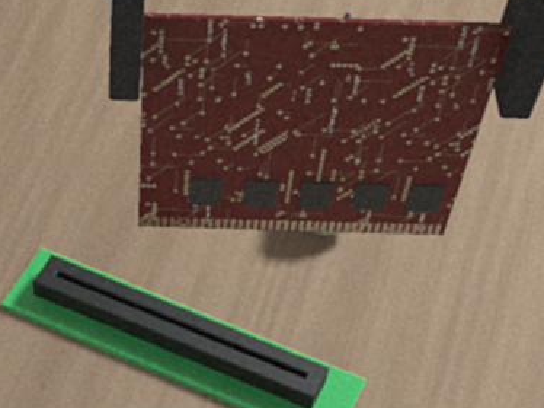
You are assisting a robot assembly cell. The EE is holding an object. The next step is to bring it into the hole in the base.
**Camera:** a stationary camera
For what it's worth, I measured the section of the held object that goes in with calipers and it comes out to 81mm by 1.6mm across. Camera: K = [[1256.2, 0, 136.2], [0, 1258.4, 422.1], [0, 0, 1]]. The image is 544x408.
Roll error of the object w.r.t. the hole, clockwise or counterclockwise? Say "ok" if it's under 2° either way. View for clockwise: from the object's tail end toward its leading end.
counterclockwise
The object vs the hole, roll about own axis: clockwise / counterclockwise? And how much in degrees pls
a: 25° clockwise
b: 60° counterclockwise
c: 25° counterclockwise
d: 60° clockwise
c
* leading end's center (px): [290, 228]
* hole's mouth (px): [178, 322]
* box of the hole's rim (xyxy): [59, 272, 302, 376]
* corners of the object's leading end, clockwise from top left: [144, 222], [435, 230], [436, 235], [144, 227]
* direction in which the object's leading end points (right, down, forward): [-0.02, 0.54, 0.84]
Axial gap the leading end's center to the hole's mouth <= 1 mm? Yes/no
no
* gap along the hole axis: 42 mm
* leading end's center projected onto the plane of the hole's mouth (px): [273, 324]
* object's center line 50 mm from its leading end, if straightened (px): [316, 85]
